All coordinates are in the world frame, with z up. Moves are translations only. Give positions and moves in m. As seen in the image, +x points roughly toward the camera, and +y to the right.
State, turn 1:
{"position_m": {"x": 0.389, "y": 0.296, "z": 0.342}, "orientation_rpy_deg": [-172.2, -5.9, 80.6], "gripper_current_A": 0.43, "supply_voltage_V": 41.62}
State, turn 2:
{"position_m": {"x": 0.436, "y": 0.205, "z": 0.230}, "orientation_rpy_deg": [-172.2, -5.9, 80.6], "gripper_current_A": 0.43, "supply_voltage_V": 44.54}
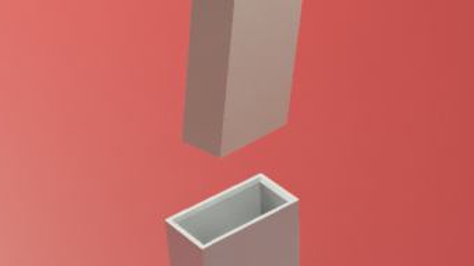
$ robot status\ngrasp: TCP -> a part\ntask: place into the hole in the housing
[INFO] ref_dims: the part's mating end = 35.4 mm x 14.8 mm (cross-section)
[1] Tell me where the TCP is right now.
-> {"x": 0.436, "y": 0.205, "z": 0.230}
